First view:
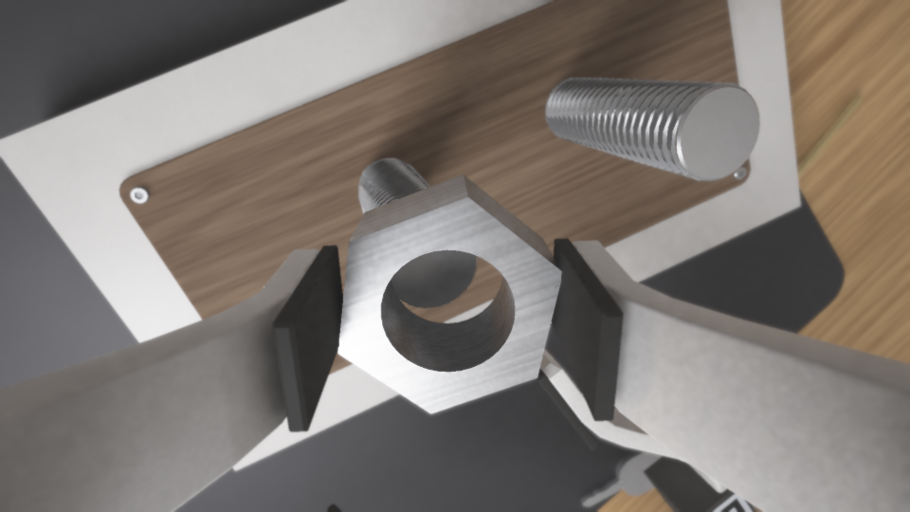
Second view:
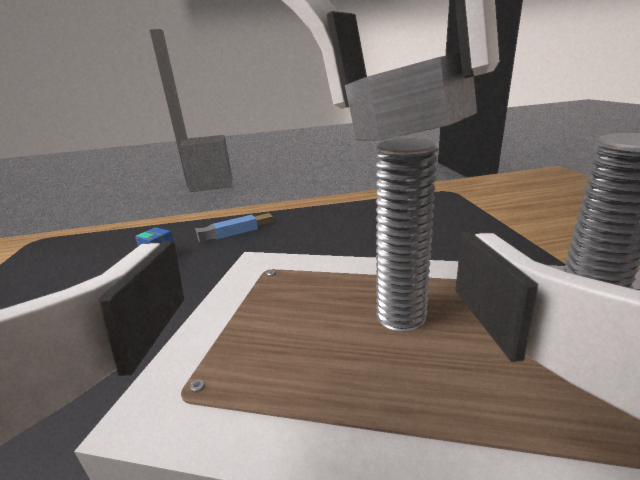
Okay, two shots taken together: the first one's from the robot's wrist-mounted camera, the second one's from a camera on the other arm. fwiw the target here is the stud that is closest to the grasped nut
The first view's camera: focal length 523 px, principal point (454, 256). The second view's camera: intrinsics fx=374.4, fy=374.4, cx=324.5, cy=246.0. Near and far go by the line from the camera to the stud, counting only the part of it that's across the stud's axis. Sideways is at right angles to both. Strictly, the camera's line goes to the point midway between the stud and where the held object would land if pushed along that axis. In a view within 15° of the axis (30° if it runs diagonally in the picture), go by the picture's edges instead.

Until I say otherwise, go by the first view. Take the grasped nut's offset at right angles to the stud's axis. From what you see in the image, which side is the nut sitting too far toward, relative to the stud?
The right
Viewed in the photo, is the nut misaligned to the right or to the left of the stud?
Right
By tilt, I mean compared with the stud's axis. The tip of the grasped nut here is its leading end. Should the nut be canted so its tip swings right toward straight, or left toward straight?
Left
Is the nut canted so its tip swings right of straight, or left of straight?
Right
